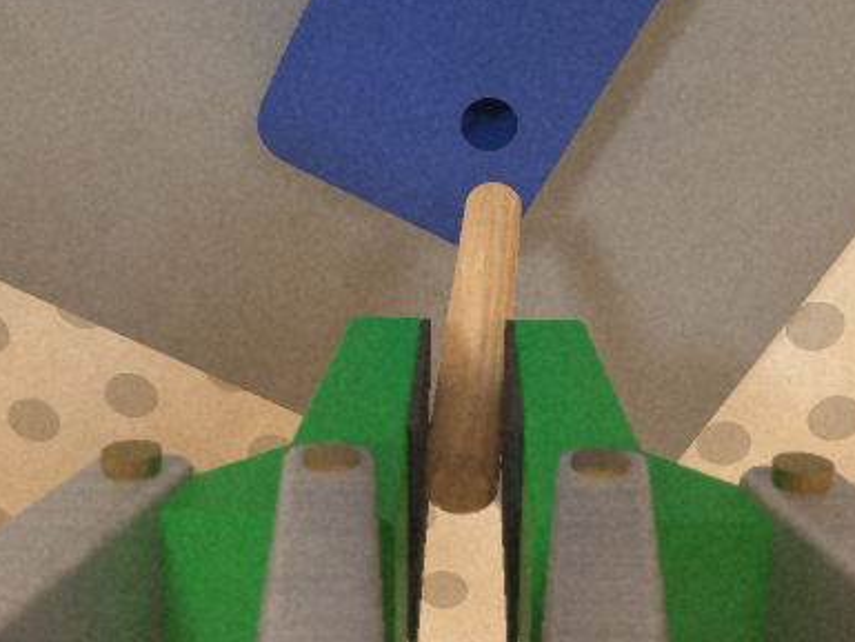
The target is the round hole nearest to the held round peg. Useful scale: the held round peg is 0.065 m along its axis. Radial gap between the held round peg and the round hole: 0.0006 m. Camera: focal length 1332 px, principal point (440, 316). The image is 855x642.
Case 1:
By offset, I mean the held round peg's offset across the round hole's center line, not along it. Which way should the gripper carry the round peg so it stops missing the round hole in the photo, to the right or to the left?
It should carry it to the left.
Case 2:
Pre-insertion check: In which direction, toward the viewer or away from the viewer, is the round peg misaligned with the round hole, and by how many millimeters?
Away from the viewer, 2.2 mm
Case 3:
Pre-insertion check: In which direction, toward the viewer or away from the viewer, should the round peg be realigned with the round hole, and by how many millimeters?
Toward the viewer, 2.2 mm
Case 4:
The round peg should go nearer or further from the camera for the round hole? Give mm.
Nearer, 2.2 mm.
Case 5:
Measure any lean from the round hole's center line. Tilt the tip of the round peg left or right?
Left
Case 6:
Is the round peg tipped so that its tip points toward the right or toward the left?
Its tip points toward the right.
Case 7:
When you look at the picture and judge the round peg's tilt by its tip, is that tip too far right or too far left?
The tip is too far right.
